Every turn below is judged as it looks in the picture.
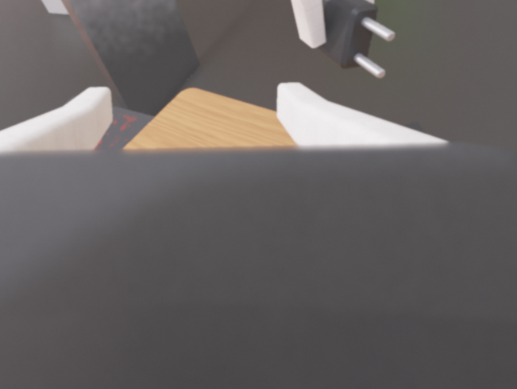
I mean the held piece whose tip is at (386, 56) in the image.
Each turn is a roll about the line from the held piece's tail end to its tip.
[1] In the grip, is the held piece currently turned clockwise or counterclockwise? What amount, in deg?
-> 19° clockwise

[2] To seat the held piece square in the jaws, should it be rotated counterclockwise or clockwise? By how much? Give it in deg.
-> 19° counterclockwise
